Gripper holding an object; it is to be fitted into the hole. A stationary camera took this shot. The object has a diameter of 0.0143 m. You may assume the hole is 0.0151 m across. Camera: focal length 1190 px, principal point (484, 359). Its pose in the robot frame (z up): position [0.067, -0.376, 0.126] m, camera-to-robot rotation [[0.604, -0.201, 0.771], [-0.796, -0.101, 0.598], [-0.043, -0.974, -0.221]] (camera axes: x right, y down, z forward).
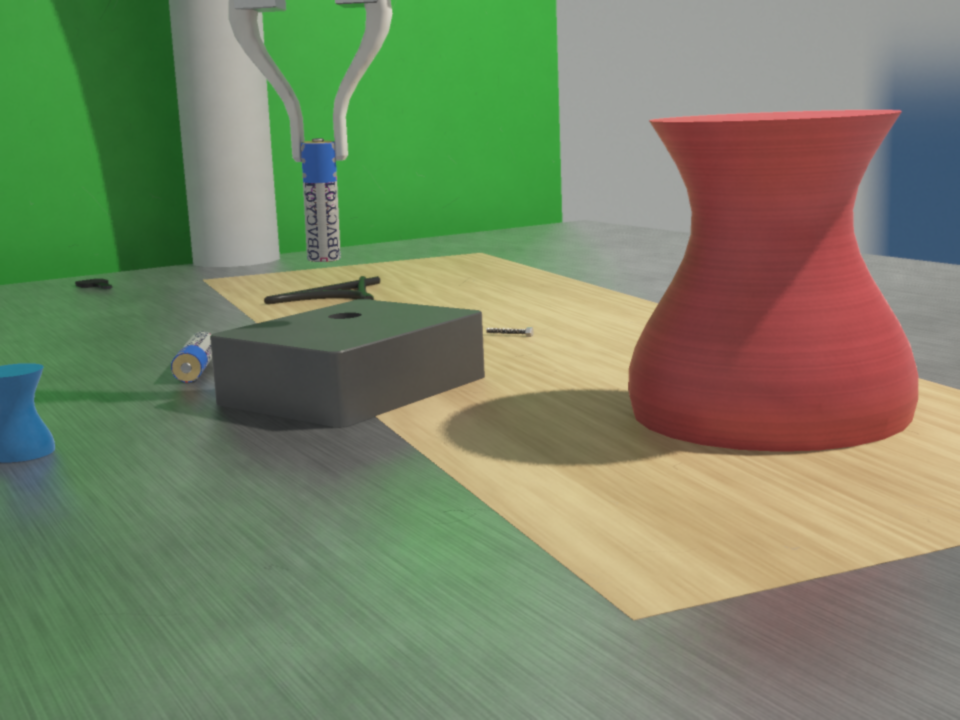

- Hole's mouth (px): (344, 315)
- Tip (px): (323, 259)
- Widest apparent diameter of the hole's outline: 34 px
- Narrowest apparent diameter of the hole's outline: 6 px
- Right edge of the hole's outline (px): (361, 314)
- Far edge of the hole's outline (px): (344, 312)
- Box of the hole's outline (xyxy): [327, 312, 361, 318]
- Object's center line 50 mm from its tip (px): (318, 141)
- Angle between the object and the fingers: 4.1°
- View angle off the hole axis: 79.7°
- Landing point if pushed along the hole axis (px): (328, 322)
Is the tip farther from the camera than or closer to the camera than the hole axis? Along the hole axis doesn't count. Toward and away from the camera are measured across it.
Closer
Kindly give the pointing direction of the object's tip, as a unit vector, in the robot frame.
[0.02, 0.05, -1.00]
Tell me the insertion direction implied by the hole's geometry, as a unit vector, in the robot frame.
[0.00, 0.00, -1.00]
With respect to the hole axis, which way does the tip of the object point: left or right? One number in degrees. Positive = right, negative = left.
-1.3
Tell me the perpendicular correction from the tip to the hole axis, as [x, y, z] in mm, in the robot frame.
[14.7, 4.3, 0.0]
